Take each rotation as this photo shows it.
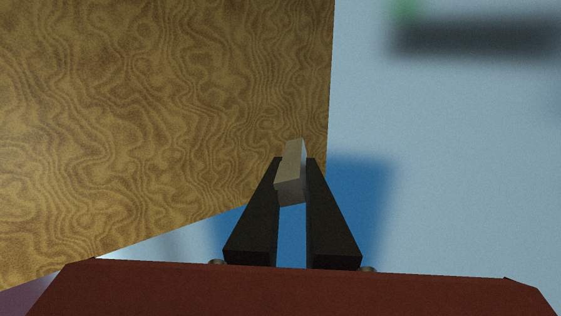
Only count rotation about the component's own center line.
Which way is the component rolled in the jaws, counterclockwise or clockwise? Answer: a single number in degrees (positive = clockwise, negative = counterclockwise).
-16
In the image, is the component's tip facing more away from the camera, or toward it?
Away
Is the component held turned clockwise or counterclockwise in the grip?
Counterclockwise
